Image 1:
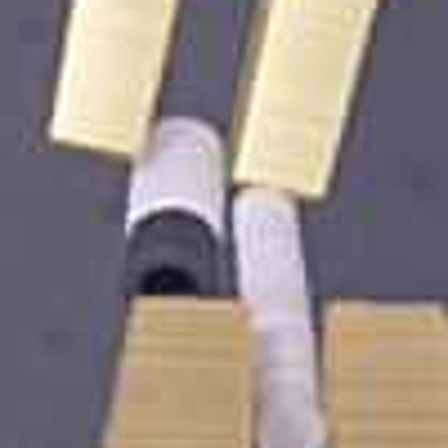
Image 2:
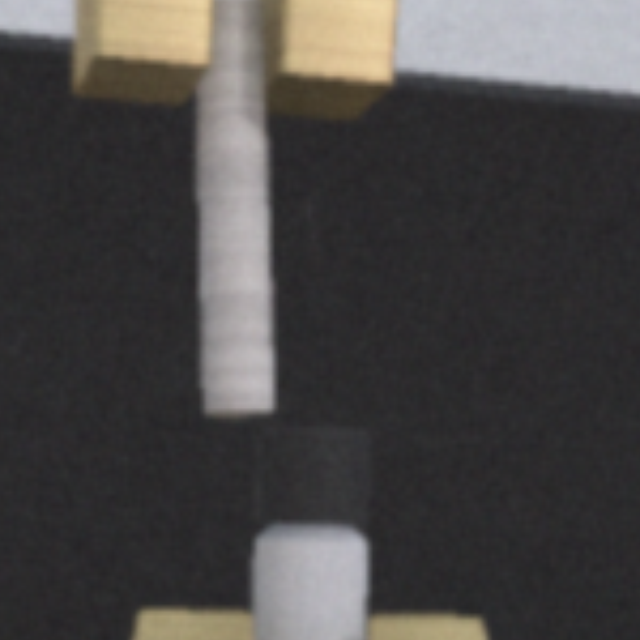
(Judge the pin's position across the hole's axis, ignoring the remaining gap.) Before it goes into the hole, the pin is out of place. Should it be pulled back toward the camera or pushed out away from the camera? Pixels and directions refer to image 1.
Pushed out
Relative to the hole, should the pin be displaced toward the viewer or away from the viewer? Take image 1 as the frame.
Away from the viewer
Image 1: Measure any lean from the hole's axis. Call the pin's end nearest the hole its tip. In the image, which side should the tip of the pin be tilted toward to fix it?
Right
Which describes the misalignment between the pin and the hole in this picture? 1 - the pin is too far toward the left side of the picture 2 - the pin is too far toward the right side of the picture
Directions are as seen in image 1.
2
